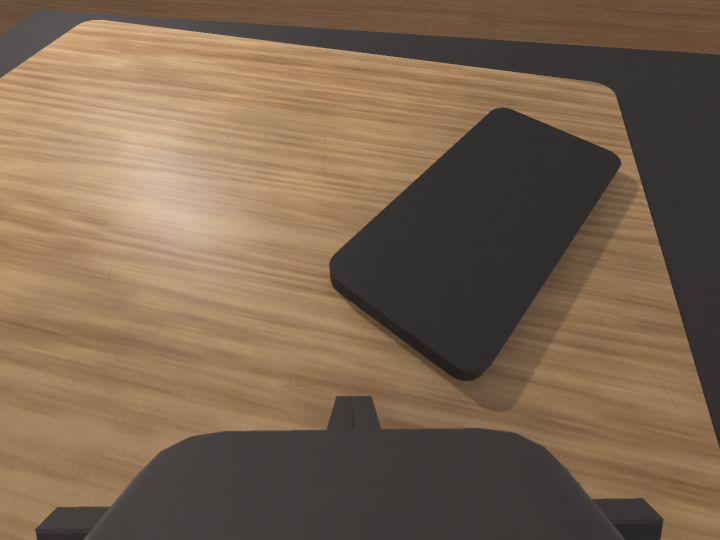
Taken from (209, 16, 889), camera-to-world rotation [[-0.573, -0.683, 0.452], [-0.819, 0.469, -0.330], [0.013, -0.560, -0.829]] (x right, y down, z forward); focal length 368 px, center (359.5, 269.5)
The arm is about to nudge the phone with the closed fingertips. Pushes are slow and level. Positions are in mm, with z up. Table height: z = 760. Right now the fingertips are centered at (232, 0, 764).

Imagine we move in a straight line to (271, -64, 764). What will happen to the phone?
It slides, and turns clockwise by about 10° (seen from above).

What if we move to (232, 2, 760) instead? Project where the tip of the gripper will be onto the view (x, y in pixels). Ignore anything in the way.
(348, 420)

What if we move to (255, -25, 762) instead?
(374, 321)
